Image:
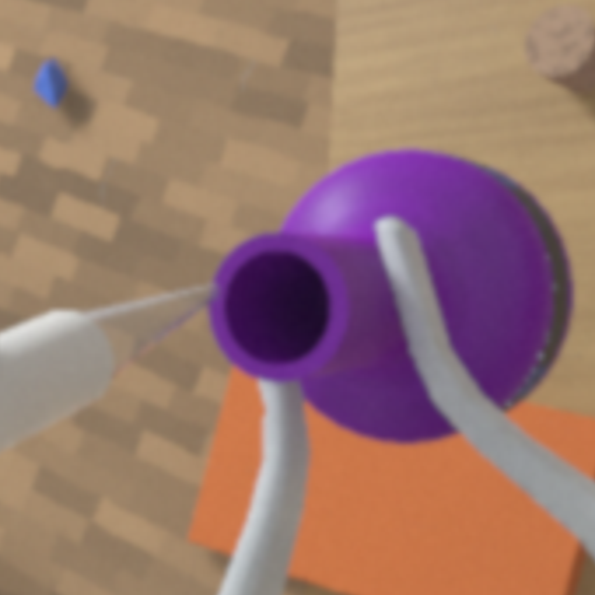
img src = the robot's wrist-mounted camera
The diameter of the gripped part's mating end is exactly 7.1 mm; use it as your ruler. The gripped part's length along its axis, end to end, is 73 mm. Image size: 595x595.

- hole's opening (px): [276, 307]
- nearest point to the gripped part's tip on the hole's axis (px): [212, 312]
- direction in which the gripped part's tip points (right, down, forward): [0.37, -0.26, 0.89]
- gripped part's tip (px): [213, 291]
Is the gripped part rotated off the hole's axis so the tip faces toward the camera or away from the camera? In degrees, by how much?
away, 1°
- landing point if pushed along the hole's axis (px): [277, 288]
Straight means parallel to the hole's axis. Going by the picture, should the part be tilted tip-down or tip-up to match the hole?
tip-down
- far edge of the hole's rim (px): [224, 310]
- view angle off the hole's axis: 22°
